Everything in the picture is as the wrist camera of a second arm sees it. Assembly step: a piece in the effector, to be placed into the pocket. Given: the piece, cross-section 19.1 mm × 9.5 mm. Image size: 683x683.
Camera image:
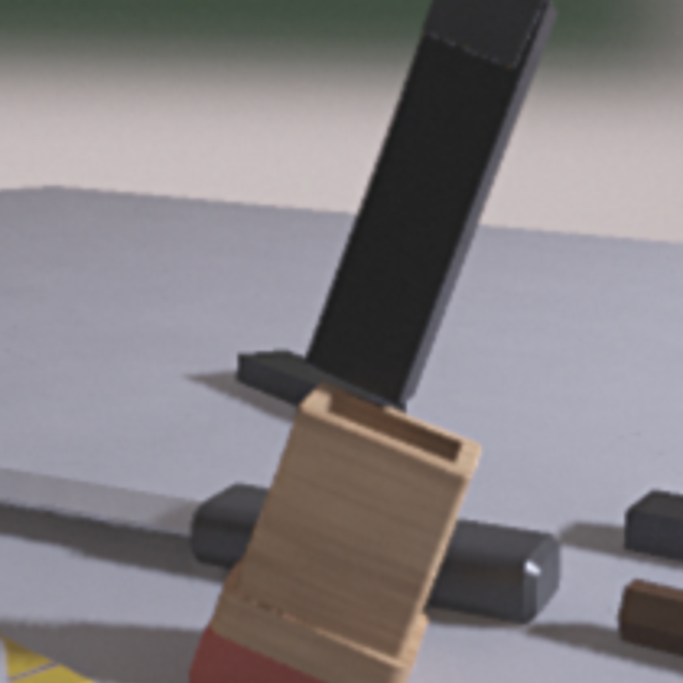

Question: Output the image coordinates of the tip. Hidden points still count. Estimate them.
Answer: [358, 381]
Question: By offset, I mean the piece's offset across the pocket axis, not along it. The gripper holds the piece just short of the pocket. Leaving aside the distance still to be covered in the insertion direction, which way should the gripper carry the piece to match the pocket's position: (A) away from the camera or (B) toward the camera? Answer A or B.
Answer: B
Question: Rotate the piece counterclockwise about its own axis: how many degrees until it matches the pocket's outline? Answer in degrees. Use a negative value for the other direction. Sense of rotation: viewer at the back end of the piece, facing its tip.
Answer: 9
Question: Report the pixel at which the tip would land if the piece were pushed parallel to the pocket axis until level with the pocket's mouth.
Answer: [353, 394]
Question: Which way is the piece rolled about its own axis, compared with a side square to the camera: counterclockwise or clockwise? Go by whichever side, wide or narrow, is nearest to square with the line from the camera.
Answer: Clockwise
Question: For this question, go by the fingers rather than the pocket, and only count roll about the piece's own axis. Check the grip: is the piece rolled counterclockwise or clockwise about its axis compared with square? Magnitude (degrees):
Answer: Clockwise, 10°
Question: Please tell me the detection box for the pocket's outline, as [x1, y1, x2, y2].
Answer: [319, 390, 464, 464]
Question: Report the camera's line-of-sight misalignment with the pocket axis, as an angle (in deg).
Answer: 74°
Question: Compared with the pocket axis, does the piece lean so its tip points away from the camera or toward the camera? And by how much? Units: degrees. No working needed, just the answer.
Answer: Toward, 2°
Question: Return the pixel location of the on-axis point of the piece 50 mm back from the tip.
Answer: [454, 119]
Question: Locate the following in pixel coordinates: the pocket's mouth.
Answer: [393, 426]
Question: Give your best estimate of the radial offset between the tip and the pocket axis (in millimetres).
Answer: 13 mm
